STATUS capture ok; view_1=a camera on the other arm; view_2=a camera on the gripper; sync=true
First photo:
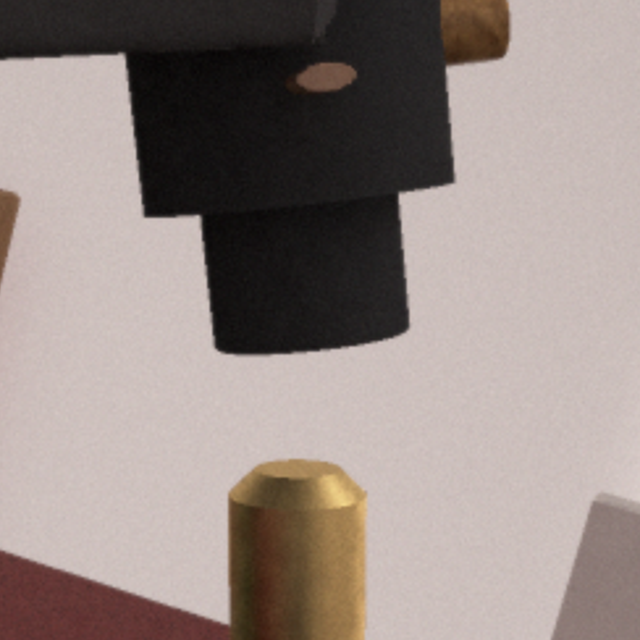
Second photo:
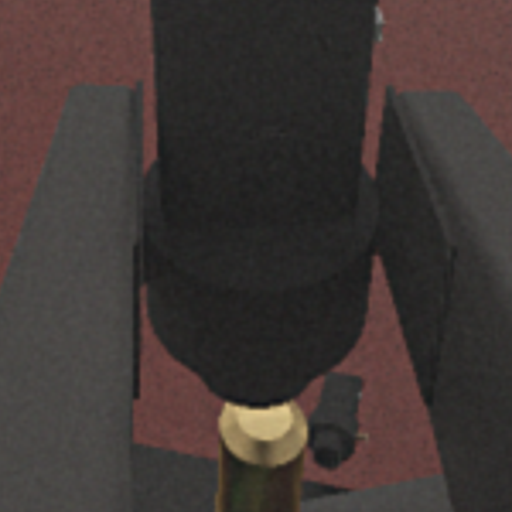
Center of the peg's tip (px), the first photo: (297, 468)
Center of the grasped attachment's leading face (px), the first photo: (311, 339)
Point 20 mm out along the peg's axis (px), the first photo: (298, 208)
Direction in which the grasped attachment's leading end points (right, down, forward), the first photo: [0.11, 0.98, 0.18]
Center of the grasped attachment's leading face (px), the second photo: (254, 352)
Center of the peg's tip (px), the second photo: (264, 415)
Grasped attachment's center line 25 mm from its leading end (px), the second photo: (257, 212)
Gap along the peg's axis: 9.9 mm
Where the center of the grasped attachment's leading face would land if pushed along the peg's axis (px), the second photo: (251, 406)
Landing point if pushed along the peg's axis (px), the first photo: (311, 464)
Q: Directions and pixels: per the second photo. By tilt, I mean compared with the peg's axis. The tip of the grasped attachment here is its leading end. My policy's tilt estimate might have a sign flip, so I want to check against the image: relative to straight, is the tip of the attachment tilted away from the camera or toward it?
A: The tip is tilted away from the camera.
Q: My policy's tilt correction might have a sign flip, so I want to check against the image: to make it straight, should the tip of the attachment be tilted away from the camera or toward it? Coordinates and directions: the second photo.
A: The tip should be tilted toward the camera.
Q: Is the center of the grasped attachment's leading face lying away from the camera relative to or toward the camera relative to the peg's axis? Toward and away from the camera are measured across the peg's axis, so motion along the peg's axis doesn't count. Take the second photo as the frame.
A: Away
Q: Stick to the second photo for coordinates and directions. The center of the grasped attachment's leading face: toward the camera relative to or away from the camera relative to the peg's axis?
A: Away
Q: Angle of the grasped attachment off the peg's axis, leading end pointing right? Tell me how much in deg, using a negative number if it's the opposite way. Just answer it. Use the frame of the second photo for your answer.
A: 1
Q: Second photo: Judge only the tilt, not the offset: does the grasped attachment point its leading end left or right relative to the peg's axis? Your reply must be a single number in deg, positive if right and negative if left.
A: 1
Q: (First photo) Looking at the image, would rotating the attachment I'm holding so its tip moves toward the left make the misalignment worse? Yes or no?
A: No
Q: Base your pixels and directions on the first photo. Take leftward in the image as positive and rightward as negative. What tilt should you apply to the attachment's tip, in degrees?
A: 6°
